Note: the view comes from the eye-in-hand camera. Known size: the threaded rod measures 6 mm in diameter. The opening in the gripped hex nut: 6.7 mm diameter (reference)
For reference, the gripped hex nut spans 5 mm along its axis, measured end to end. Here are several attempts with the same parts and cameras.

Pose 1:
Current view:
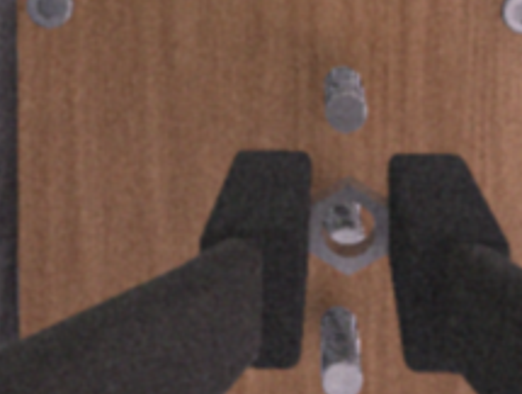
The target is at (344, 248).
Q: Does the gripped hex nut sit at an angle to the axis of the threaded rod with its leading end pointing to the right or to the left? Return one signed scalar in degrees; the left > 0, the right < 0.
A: -1

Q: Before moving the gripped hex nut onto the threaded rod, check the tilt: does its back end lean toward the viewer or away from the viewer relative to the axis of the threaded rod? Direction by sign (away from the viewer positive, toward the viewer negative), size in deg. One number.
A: -4

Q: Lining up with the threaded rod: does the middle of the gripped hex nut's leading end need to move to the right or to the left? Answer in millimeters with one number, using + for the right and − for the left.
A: -1.0

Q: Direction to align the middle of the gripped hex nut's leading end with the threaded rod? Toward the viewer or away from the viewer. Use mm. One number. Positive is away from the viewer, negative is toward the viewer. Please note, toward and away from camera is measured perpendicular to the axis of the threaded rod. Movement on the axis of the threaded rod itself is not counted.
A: 8.9

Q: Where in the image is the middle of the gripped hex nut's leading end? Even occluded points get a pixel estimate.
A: (348, 217)

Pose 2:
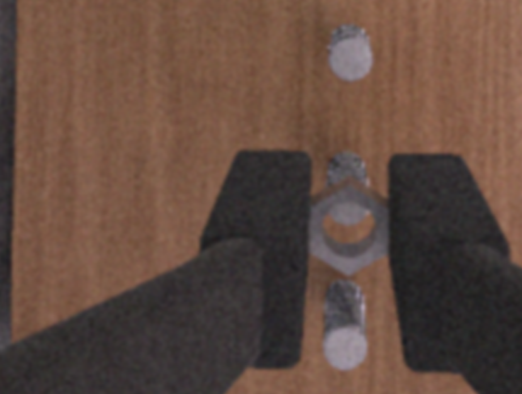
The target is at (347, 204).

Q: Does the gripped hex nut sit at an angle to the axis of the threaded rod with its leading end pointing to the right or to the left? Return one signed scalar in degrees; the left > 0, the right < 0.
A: 0

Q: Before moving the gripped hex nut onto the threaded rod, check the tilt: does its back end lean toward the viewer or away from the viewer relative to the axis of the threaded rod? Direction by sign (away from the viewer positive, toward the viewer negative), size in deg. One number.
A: 0

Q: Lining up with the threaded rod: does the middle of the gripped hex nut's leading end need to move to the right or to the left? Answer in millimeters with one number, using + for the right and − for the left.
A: 0.0

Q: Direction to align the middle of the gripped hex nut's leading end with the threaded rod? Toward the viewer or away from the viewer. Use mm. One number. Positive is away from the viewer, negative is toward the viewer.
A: 0.0

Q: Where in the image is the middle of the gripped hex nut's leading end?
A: (348, 217)

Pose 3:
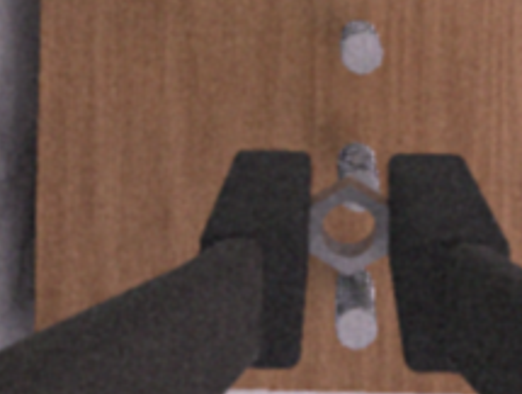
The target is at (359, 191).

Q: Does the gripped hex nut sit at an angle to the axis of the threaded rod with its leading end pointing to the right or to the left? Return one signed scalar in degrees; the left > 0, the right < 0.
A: 0

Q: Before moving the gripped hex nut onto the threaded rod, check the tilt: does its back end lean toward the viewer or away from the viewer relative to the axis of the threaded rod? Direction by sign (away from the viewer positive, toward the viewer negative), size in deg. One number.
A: 0

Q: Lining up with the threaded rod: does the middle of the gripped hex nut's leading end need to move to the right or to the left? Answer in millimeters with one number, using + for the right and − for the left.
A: 1.6

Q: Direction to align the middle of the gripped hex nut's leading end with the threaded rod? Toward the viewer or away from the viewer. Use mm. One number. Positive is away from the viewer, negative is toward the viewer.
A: 0.2

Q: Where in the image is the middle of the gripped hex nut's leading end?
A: (348, 217)
